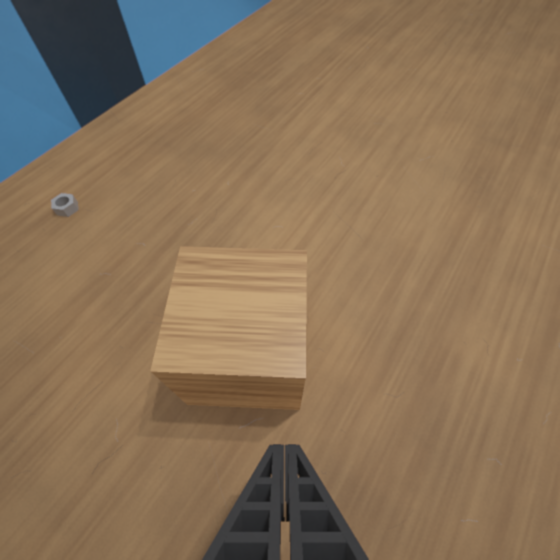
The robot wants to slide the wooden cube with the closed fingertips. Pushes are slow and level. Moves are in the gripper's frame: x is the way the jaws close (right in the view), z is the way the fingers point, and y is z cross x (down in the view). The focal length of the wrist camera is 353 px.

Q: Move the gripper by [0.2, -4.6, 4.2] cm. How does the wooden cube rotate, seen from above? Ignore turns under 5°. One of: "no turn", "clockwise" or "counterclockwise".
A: counterclockwise
